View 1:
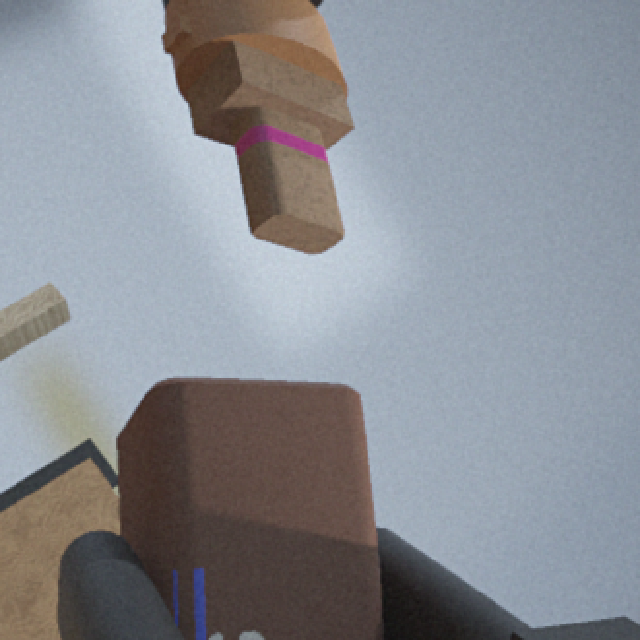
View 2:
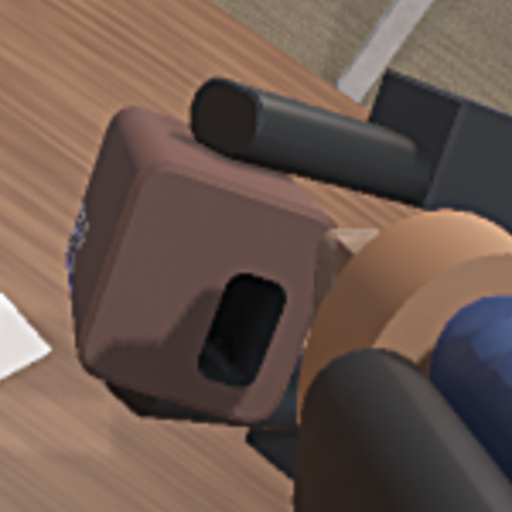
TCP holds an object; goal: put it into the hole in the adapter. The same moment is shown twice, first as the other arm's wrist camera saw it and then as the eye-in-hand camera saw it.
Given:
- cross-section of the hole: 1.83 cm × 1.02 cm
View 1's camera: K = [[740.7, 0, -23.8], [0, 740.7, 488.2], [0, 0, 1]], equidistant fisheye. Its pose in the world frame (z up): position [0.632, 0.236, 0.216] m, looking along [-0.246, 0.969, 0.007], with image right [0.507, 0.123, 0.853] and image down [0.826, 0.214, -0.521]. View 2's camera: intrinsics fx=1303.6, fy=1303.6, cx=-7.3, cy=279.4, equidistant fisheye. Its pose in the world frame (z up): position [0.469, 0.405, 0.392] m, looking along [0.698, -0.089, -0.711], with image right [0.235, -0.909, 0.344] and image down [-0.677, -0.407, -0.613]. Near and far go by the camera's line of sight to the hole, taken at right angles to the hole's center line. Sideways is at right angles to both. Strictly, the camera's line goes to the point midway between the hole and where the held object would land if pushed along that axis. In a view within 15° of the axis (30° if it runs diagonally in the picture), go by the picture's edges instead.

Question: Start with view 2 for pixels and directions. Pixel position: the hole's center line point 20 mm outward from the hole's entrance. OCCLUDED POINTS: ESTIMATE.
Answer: (263, 374)
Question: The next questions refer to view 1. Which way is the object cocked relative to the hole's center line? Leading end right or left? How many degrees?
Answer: left, 0.5 degrees
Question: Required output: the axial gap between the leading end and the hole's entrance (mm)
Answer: 30.0 mm
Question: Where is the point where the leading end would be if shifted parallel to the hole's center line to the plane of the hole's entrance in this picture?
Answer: (326, 394)
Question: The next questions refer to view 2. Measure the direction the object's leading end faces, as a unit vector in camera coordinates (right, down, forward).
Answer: [0.01, -0.27, 0.96]
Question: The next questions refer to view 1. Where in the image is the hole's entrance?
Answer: (225, 399)
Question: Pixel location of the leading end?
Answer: (299, 235)
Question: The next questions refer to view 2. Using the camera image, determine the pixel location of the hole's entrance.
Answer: (242, 331)
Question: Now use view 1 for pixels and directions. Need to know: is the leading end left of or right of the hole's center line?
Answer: right
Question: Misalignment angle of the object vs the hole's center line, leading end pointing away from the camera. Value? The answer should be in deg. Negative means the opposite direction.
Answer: 1.0
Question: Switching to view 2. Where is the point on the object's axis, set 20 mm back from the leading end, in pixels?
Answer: (389, 341)
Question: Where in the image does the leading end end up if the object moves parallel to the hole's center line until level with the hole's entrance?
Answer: (302, 238)
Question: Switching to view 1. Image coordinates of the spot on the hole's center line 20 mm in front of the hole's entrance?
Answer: (212, 288)
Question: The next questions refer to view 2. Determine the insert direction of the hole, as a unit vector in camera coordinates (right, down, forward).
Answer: [0.03, -0.27, 0.96]
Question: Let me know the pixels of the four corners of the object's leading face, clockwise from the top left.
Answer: (317, 229), (387, 230), (375, 354), (308, 354)
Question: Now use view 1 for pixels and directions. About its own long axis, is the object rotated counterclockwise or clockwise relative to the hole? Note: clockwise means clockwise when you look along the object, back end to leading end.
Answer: counterclockwise
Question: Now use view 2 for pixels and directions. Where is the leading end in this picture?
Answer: (347, 293)
